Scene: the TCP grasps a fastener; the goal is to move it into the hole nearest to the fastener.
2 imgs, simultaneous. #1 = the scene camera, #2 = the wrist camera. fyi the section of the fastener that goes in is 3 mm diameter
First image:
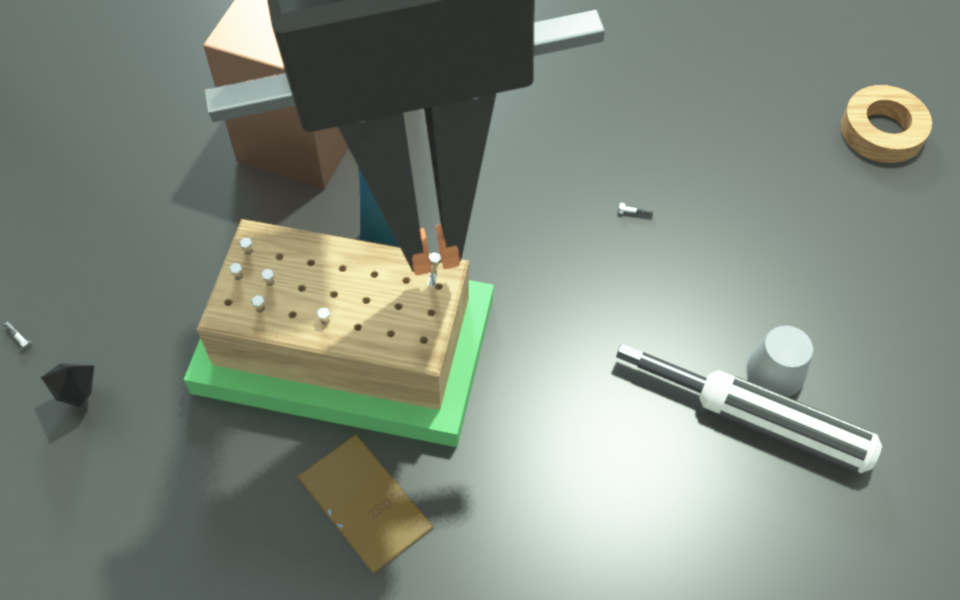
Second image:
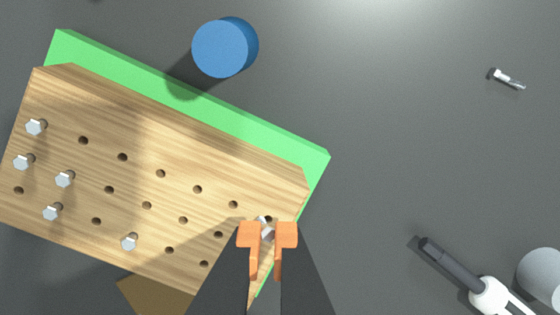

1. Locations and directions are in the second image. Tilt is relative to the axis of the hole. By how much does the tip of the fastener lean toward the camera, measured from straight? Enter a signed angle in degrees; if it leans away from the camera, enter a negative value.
-6°
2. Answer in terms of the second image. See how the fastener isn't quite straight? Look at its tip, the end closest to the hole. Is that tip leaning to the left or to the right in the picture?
Left
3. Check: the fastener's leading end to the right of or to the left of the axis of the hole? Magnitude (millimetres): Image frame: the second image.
left, 2.5 mm
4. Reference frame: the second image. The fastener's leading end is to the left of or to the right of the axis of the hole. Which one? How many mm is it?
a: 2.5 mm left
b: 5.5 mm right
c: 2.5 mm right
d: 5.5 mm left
a
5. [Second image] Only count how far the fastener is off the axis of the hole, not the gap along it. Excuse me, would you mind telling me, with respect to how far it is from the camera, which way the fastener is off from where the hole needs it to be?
Too near the camera
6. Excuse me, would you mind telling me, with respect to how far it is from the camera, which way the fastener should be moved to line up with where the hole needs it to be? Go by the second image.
Farther from the camera
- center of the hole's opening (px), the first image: (438, 286)
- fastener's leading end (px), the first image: (432, 284)
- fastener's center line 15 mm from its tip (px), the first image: (435, 259)
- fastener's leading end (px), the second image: (260, 220)
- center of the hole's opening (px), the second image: (267, 219)
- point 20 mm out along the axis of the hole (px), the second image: (269, 245)
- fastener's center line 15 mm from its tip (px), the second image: (267, 233)
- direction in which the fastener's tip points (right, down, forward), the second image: [-0.19, -0.16, 0.97]
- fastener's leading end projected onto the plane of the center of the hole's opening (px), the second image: (260, 218)
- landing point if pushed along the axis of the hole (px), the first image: (432, 286)
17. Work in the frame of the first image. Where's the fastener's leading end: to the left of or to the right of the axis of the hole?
left
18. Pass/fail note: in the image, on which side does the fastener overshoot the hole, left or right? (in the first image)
Left
